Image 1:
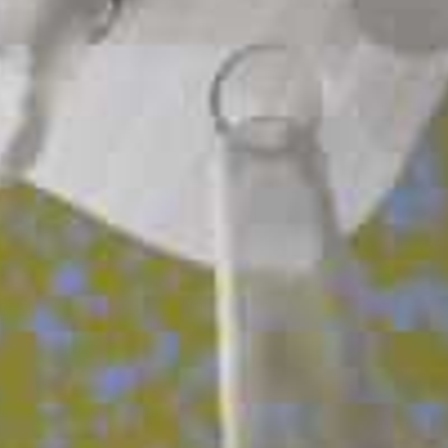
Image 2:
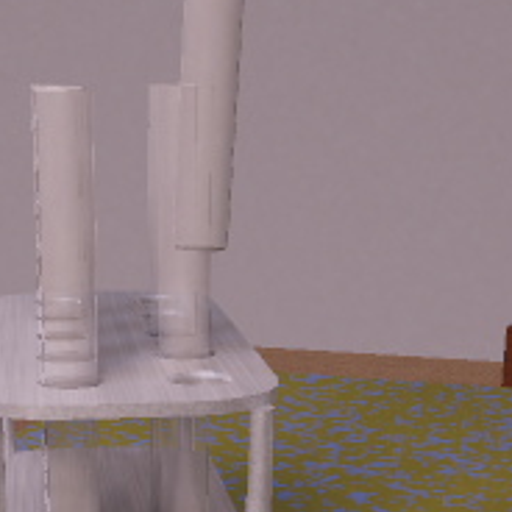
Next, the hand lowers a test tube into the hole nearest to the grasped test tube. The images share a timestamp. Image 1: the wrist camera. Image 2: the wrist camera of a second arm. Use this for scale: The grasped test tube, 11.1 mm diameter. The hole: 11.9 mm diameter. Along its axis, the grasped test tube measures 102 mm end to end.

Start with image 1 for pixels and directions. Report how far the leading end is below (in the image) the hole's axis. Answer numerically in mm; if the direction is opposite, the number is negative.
0
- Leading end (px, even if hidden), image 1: [268, 167]
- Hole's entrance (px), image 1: [271, 102]
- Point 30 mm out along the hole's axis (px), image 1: [269, 179]
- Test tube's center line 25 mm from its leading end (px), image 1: [281, 254]
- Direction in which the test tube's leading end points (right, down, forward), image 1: [0.00, -0.19, 0.98]
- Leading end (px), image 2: [199, 248]
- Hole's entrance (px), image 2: [199, 378]
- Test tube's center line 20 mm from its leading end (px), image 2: [205, 142]
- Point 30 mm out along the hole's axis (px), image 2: [200, 227]
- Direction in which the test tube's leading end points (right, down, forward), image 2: [-0.04, 0.94, 0.35]
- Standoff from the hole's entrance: 26 mm
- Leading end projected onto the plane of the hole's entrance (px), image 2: [198, 378]
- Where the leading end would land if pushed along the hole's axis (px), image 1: [270, 102]
